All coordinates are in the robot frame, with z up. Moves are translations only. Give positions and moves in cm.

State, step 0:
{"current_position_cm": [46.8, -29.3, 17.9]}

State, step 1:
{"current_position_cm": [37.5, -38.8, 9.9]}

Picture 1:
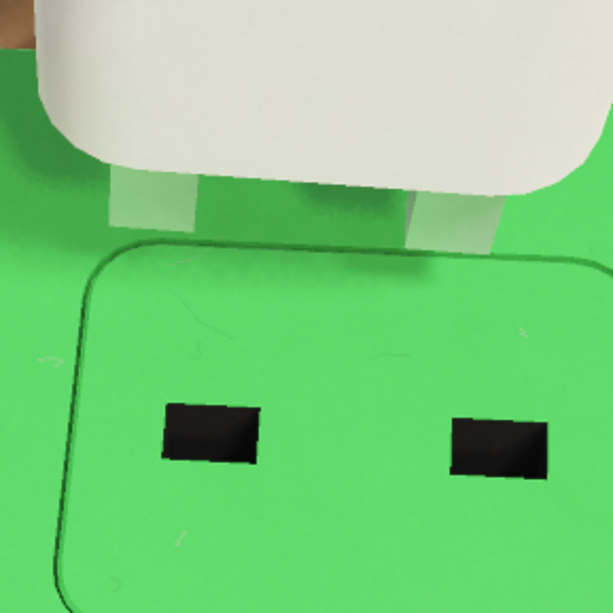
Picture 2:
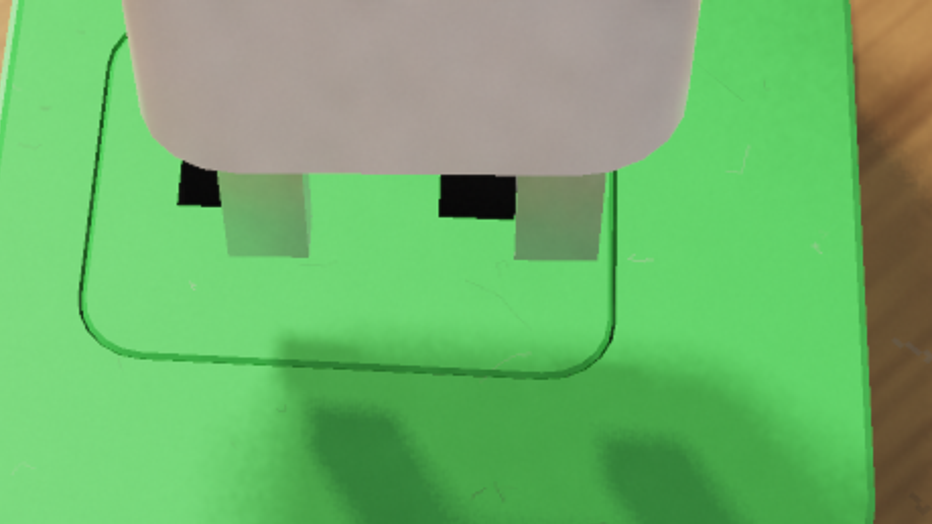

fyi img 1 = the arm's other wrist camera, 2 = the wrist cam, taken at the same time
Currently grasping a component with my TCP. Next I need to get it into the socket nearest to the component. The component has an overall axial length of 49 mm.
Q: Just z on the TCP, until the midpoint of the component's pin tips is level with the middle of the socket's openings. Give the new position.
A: [37.5, -38.8, 8.8]
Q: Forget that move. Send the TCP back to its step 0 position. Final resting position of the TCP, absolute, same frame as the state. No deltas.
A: [46.8, -29.3, 17.9]
